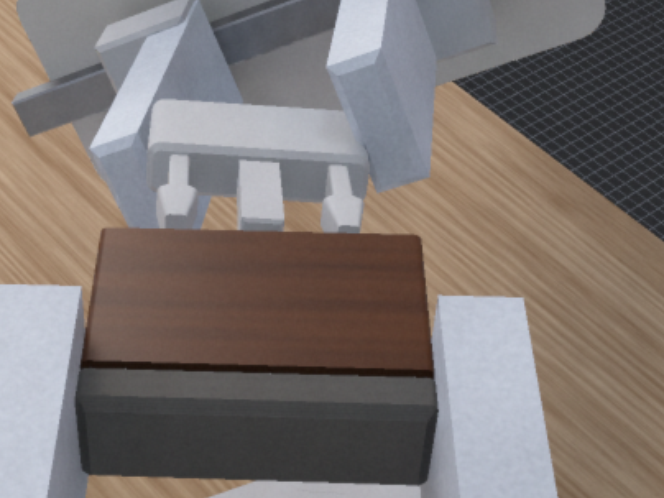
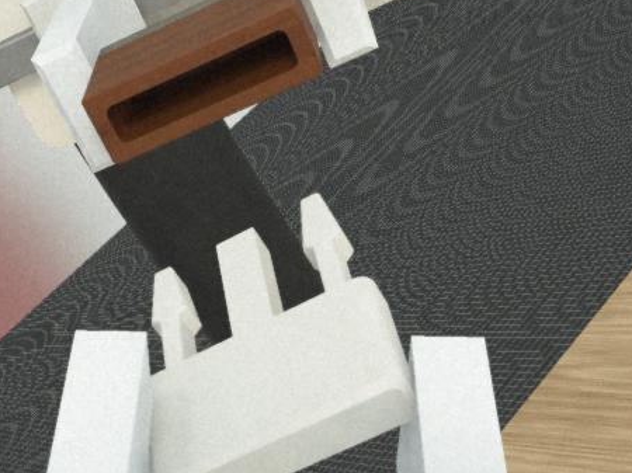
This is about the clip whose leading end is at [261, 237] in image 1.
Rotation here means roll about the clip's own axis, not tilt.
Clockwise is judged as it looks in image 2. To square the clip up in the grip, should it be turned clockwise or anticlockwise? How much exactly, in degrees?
Clockwise, 27°

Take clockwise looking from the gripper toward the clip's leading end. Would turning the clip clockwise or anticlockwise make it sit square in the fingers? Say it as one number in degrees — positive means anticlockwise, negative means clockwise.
-27

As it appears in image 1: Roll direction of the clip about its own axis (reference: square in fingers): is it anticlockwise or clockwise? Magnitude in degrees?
Clockwise, 27°

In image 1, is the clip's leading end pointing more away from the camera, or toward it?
Toward

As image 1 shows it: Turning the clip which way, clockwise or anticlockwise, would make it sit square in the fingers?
Anticlockwise
